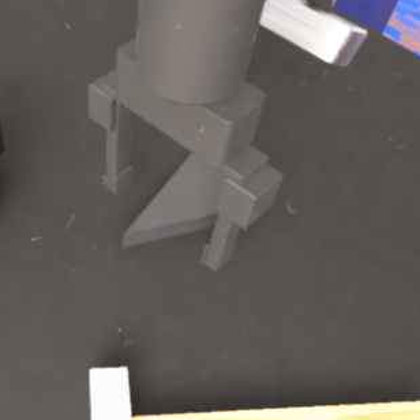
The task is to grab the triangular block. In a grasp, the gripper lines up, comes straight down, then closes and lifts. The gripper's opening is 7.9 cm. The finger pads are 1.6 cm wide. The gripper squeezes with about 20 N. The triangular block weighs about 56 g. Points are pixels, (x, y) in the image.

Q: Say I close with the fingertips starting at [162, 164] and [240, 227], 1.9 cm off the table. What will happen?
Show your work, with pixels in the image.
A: Way in: clear.
Between the pads: nothing. They close 0.3 cm short of it.
Answer: The fingers miss it, and close on air.
